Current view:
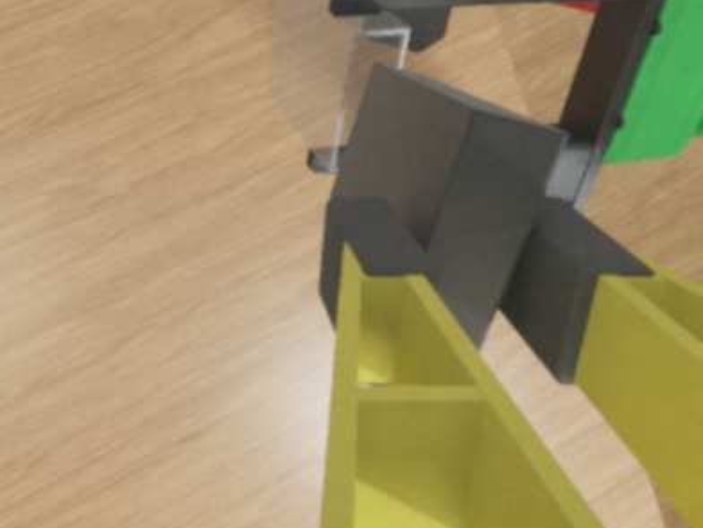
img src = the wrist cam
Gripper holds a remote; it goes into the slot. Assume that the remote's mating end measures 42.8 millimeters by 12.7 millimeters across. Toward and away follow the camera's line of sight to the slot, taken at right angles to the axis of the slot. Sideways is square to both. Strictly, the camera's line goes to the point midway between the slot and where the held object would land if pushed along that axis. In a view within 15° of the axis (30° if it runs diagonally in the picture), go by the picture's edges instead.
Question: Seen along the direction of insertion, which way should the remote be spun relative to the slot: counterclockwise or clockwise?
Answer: It should be spun counterclockwise.
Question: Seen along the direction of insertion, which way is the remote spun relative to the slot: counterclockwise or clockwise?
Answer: It's spun clockwise.
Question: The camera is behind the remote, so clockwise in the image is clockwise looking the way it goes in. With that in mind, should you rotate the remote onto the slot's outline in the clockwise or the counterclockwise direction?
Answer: Rotate it in the counterclockwise direction.
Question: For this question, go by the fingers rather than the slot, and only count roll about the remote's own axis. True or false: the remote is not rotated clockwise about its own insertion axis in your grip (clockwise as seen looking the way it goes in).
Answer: False
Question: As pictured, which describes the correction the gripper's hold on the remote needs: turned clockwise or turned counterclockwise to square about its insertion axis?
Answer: It needs to be turned counterclockwise.
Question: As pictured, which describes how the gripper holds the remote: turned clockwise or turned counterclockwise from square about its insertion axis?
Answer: It's held turned clockwise from square.
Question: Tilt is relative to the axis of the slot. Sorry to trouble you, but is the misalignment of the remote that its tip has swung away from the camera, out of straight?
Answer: Yes
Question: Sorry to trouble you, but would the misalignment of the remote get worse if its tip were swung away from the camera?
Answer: Yes
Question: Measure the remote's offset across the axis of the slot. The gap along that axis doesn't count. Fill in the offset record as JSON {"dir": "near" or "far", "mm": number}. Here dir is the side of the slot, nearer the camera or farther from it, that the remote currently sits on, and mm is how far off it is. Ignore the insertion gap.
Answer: {"dir": "far", "mm": 3.1}
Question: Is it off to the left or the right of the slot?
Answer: left
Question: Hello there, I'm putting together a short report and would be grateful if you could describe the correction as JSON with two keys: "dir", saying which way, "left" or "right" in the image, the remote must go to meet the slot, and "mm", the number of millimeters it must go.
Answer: {"dir": "right", "mm": 5.4}
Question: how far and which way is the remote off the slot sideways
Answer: 5.4 mm left
